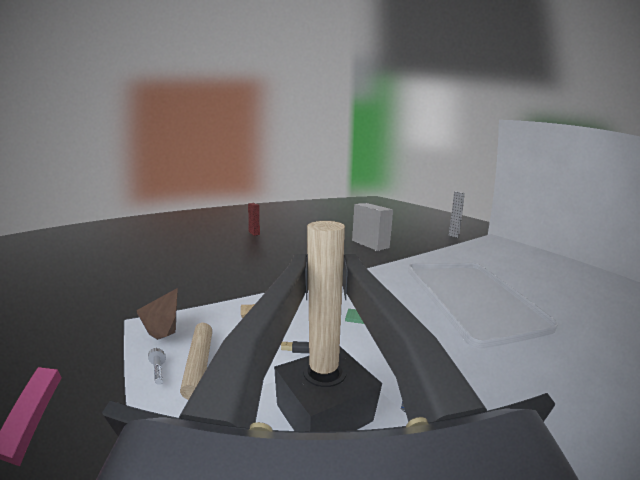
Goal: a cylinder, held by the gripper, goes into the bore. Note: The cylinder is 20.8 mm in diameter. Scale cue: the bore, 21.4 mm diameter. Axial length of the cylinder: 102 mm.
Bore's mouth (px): (324, 370)
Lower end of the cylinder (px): (324, 363)
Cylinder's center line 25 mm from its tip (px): (324, 336)
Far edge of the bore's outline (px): (325, 361)
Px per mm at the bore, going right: 1.4
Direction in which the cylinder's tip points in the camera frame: [0.00, 0.95, 0.32]
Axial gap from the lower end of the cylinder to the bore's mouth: 7.1 mm
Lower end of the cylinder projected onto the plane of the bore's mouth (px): (323, 370)
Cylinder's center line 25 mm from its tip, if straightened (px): (325, 335)
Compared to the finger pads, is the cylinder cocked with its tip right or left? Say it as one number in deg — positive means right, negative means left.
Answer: 0
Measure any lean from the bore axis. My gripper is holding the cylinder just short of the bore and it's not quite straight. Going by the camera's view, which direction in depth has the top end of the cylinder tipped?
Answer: Toward the camera
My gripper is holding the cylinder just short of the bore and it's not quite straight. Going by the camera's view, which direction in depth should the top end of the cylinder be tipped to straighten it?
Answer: Away from the camera
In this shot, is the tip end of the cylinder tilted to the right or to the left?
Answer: It's tilted to the right.
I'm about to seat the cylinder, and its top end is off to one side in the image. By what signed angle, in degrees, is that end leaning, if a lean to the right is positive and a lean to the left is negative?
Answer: -2°
